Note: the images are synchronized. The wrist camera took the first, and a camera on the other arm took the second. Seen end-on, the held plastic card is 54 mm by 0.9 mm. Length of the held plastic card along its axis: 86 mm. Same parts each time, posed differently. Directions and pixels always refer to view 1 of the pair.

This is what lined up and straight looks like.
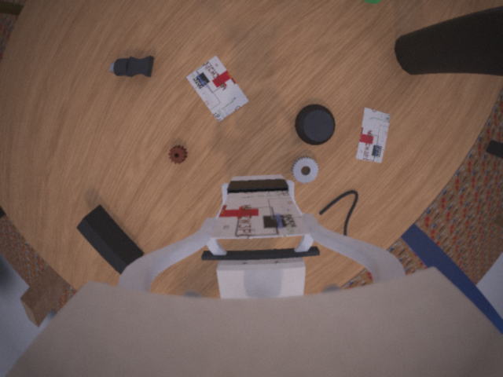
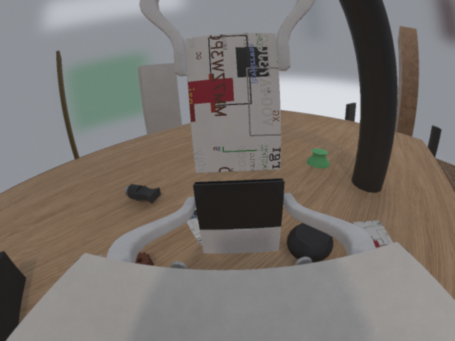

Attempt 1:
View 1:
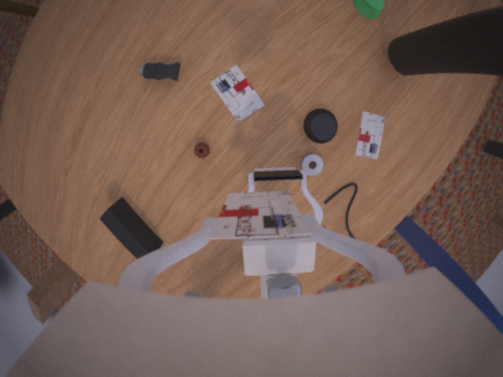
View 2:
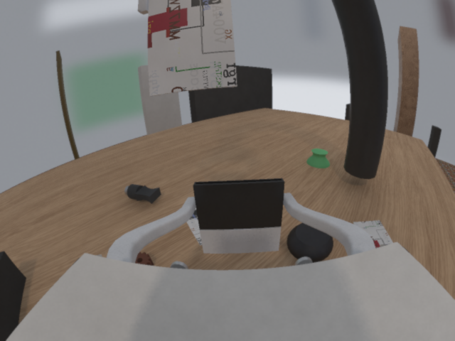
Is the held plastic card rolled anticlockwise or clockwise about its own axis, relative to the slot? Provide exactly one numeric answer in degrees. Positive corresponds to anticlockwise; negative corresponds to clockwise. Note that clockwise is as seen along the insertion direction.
0
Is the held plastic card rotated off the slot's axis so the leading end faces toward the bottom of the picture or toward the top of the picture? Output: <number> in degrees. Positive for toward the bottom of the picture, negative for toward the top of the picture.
0

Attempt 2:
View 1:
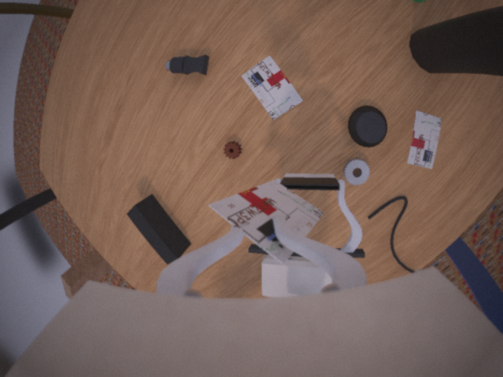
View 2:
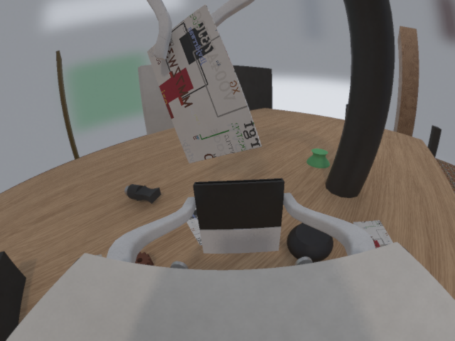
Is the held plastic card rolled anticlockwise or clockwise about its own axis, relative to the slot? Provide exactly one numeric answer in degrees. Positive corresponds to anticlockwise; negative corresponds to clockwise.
-28
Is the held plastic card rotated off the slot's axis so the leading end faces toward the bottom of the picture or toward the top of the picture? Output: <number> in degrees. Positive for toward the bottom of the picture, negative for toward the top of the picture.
0

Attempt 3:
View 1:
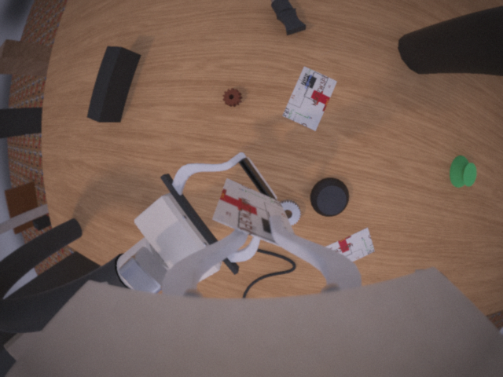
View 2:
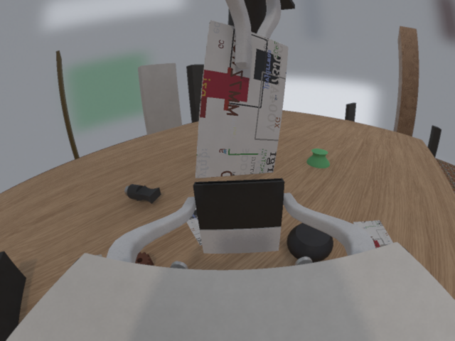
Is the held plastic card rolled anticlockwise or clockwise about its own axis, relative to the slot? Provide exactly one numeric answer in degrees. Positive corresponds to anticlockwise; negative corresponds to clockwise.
29
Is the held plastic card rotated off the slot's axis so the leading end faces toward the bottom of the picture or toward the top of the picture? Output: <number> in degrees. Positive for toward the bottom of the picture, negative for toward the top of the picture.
-7

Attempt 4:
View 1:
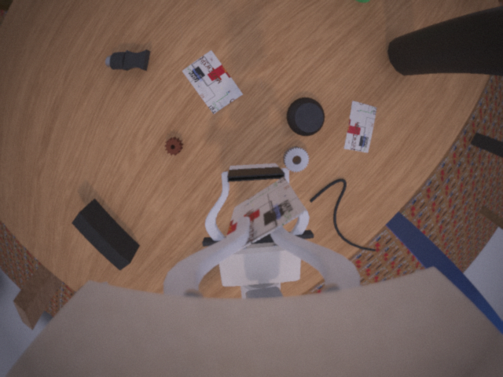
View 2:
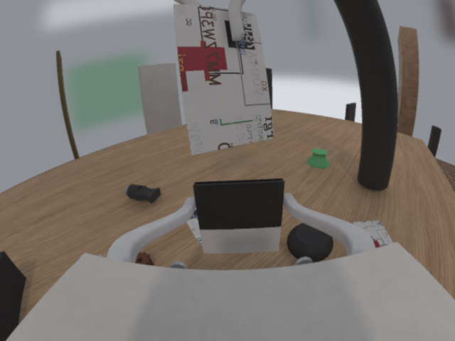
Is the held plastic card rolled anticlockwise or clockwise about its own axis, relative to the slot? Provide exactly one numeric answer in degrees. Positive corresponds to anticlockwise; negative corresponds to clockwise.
30
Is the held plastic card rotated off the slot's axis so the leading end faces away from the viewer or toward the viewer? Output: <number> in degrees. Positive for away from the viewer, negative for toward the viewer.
3

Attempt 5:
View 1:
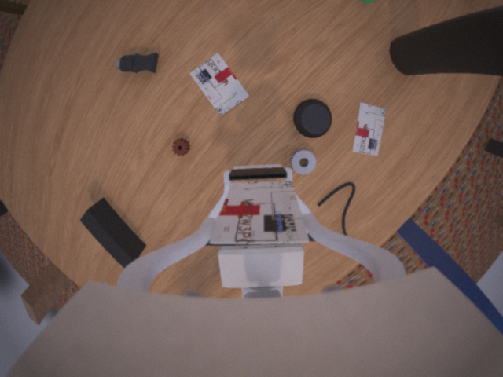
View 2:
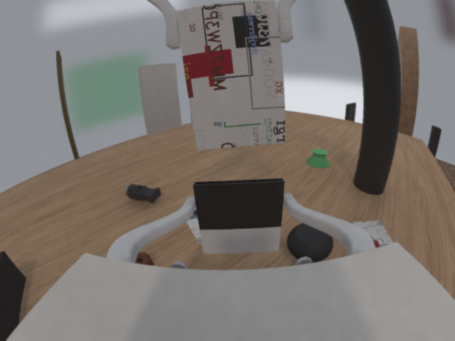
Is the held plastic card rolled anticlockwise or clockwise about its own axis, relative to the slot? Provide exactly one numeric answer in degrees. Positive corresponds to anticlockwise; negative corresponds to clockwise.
0
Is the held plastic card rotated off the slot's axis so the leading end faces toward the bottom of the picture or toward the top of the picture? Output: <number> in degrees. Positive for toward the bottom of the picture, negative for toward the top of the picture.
-9
